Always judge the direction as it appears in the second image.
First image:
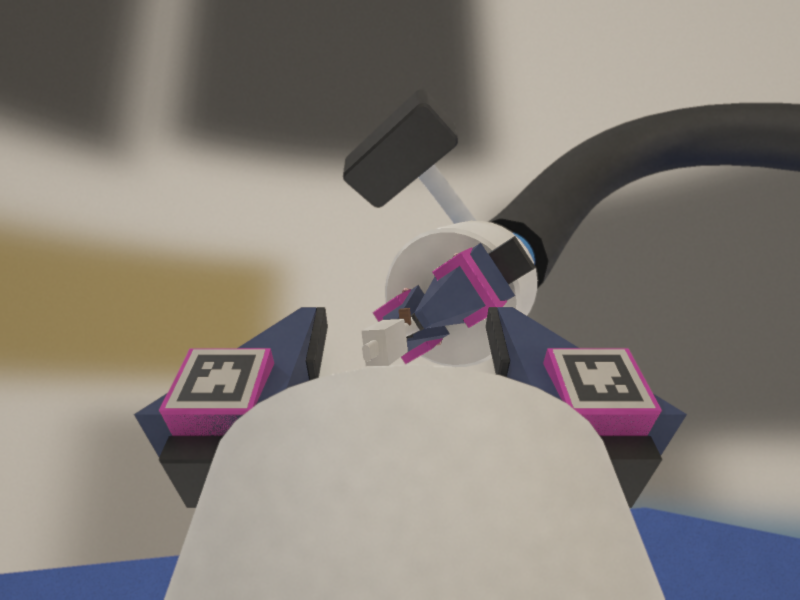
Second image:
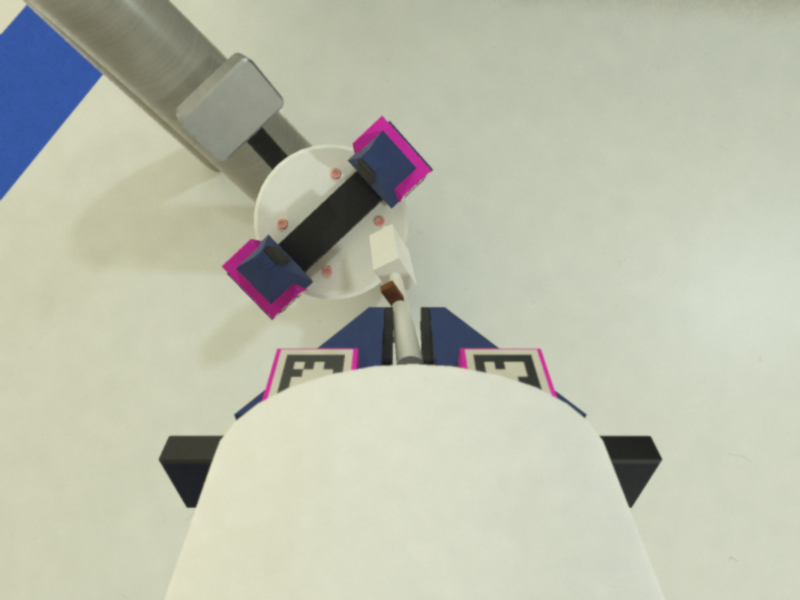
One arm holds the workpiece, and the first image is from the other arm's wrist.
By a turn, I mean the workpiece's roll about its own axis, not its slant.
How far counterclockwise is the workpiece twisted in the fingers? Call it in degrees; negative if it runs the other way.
27
